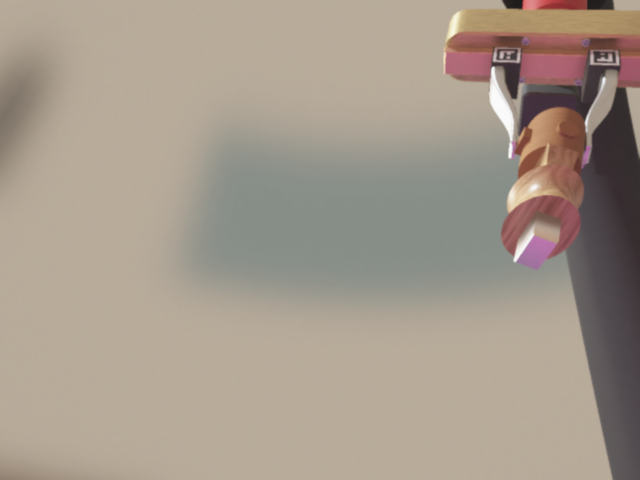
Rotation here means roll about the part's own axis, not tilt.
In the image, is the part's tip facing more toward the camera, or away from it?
toward
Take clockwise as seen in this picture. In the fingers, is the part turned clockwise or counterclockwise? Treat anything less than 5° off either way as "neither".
clockwise
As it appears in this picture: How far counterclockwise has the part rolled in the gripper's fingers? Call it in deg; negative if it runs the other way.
-17
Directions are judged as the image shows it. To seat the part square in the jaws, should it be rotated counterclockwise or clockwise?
counterclockwise
